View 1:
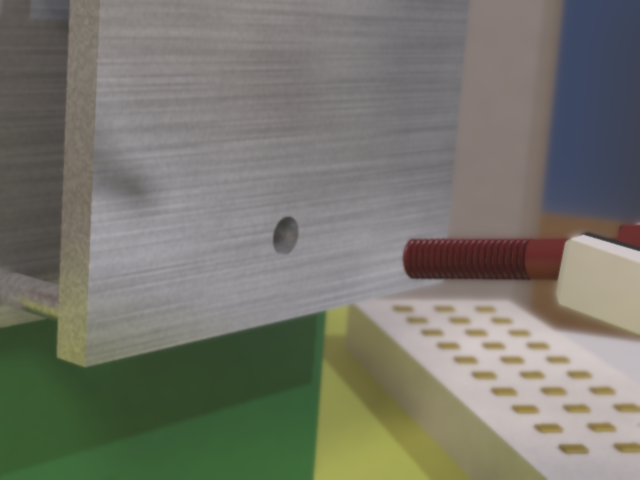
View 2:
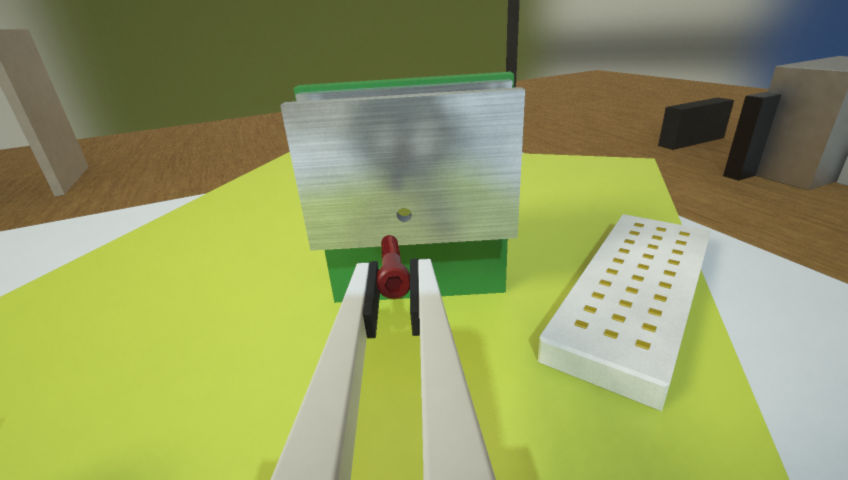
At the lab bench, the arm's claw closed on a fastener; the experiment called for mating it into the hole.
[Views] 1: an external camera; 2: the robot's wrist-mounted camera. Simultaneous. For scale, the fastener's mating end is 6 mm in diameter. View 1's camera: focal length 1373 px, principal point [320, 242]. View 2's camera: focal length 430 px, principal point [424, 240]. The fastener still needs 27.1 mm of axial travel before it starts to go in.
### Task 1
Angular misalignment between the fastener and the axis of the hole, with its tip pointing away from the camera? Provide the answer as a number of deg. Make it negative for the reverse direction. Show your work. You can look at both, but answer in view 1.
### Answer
If it were straight, the fastener would be seen about 57° from end-on
It's seen about 61° from end-on
Its rear end leans 61 - 57 = 4° further from the camera, so its tip points nearer to the camera
Answer: -4
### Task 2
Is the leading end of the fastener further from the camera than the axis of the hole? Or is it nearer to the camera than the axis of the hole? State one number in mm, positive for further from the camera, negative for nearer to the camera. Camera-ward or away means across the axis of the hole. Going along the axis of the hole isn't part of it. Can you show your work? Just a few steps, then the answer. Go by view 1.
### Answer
View 1: tip at [412, 258], hole at [285, 235]
View 2: tip at [389, 242], hole at [404, 215]
Let g be the gap along the axis, d the offset away from view 1's camera, and s the offset downward in view 1
s ≈ -0.9 mm
In view 1 it looks 18.2 mm out along the axis: 0.78 g + 0.62 d = 18.2
In view 2 it looks -4.7 mm across the axis (right is positive): 0.99 d - 0.13 s = -4.7
Solving: g = 27.2 mm, d = -4.9 mm
Answer: -4.9
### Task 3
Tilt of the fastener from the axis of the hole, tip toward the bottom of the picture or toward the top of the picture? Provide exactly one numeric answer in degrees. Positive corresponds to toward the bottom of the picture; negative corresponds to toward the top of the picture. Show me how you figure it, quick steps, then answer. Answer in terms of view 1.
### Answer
Tip at [412, 258]
20 mm back along its center line: [542, 259]
If it were straight, that would be at [534, 286]
The difference has a component of 28.5 px toward the top of the picture
At about 7.48 px/mm, that's 28.5 / 7.48 = 3.8 mm
Its rear end leans asin(3.8 / 20) = 11° that way, so its tip points toward the bottom of the picture
Answer: 11
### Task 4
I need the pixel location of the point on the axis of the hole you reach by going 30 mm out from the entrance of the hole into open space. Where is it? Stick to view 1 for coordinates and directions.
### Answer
[445, 272]
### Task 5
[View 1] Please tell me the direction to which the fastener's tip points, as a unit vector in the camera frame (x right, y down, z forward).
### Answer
[-0.84, 0.00, 0.55]
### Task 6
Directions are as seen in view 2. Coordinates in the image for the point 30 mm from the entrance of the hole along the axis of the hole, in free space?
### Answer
[402, 251]
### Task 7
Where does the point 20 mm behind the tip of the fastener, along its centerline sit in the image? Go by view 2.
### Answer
[391, 262]
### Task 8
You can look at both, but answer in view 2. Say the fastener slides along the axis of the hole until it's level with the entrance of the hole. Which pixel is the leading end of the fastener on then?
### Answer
[392, 211]
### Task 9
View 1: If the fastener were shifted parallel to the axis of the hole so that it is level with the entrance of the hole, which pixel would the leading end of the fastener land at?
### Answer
[268, 226]
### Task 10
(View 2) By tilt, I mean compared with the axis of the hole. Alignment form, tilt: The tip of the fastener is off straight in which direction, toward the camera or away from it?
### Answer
The tip is off straight by 11° away from the camera.
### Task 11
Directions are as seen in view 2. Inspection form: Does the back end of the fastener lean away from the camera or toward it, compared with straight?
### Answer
The back end leans 11° toward the camera.
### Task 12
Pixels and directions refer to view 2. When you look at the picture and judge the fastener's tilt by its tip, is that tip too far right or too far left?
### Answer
The tip is too far left.
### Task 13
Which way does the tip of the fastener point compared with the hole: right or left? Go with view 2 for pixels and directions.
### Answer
Left
